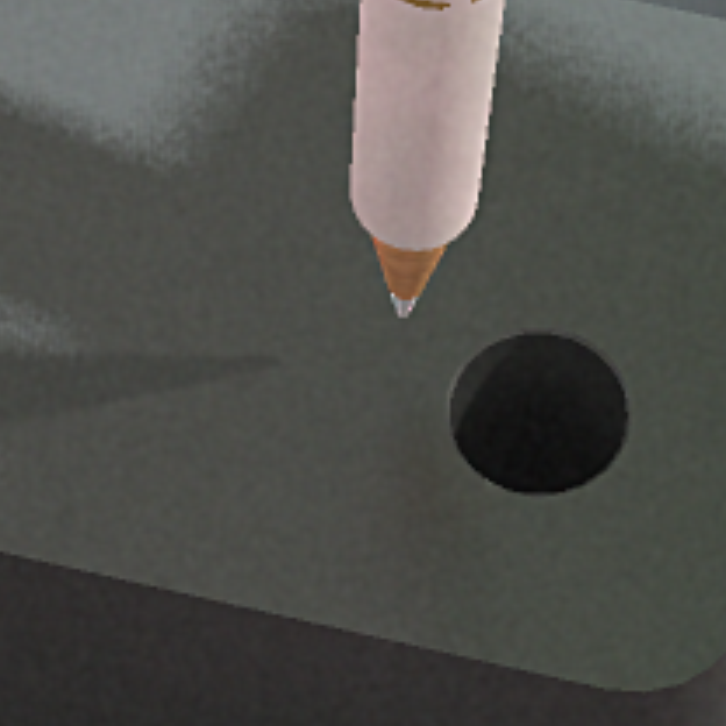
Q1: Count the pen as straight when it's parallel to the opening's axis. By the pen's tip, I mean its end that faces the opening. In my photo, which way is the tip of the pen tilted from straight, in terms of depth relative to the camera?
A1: Away from the camera

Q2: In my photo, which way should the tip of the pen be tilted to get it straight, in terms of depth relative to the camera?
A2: Toward the camera

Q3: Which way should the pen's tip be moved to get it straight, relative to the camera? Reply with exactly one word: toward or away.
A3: toward

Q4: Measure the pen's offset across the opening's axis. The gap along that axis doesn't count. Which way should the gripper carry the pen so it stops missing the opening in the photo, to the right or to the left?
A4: It should carry it to the right.

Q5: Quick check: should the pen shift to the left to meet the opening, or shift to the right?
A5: It should shift to the right.

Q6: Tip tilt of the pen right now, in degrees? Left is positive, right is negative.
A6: +3°

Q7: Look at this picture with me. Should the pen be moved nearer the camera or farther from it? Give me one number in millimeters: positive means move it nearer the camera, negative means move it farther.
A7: +4.5 mm
